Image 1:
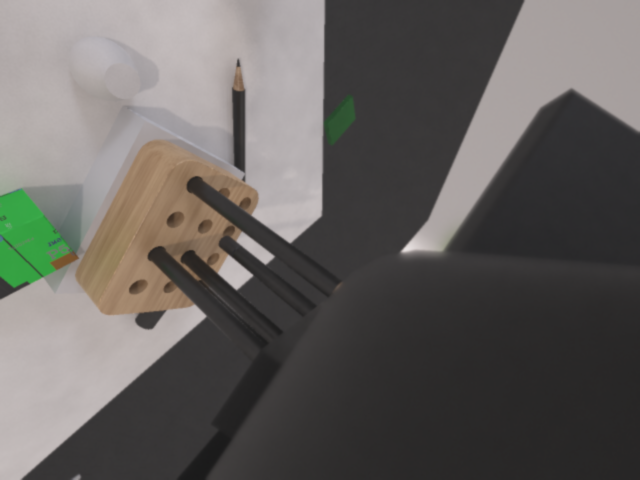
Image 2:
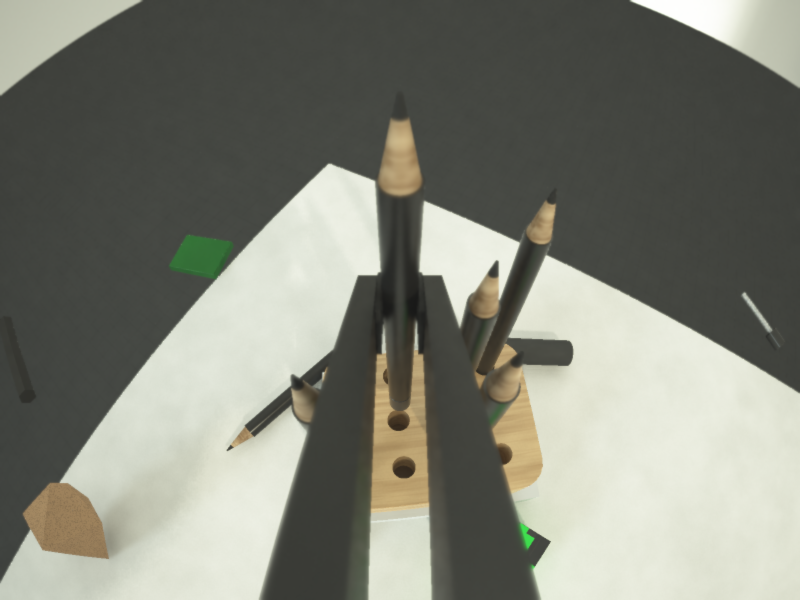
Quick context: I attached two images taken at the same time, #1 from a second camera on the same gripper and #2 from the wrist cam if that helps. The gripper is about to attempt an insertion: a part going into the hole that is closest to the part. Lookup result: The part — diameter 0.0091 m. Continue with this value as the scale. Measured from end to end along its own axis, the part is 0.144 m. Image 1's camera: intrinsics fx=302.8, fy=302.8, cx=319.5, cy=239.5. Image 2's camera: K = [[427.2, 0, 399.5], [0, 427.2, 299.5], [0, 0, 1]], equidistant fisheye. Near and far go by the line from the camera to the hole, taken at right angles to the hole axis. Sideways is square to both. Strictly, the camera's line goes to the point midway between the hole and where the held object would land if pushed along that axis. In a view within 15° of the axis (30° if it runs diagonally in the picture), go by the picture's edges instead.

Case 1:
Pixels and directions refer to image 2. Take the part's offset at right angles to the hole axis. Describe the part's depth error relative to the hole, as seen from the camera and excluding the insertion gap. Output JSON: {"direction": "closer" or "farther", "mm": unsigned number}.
{"direction": "farther", "mm": 4.3}
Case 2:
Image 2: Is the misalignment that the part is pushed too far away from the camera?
Yes
